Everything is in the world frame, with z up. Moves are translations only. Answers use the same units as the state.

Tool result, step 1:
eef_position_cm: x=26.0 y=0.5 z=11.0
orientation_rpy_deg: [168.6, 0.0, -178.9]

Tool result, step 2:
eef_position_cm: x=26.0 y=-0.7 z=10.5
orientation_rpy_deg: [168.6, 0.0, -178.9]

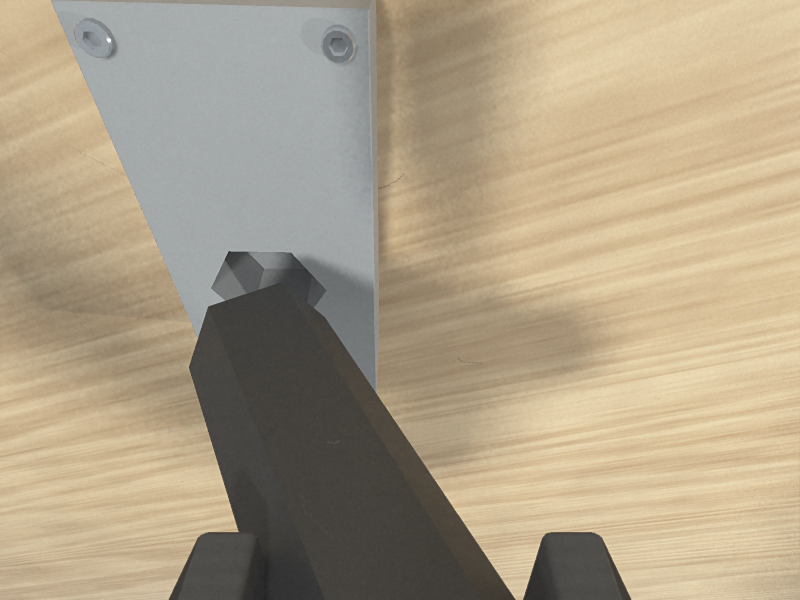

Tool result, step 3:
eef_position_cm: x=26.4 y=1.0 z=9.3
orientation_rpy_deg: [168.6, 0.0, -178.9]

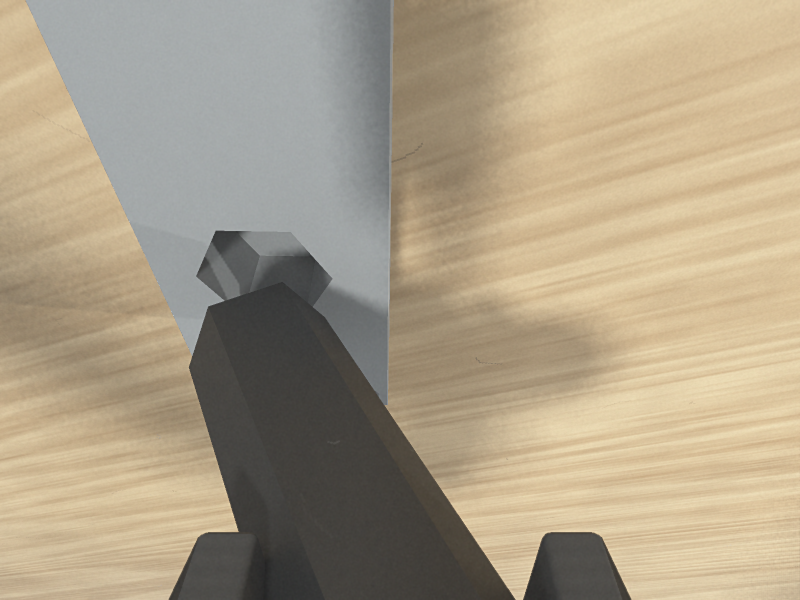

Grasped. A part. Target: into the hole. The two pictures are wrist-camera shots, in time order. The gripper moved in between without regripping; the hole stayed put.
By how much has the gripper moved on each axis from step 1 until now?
x=0.4 y=0.5 z=-1.7

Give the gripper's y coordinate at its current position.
1.0 cm

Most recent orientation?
[168.6, 0.0, -178.9]
